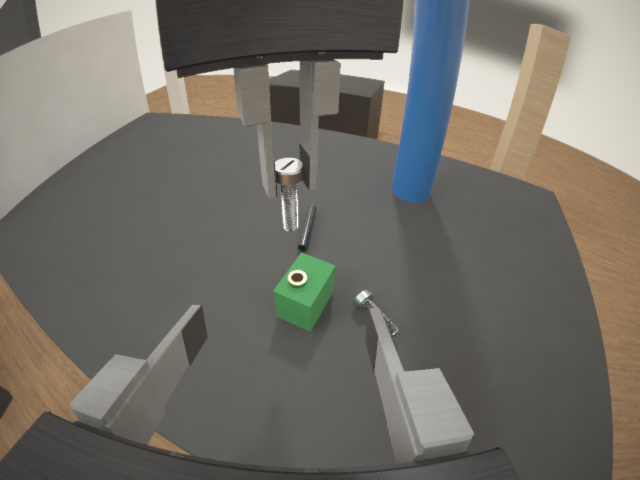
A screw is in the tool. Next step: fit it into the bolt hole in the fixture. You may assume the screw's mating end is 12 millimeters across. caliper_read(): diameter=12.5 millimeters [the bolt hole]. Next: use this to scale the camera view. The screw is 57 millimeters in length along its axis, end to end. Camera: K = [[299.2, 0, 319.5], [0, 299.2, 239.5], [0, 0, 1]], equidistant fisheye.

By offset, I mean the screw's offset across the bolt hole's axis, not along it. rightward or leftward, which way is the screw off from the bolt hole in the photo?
leftward
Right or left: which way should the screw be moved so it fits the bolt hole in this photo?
right
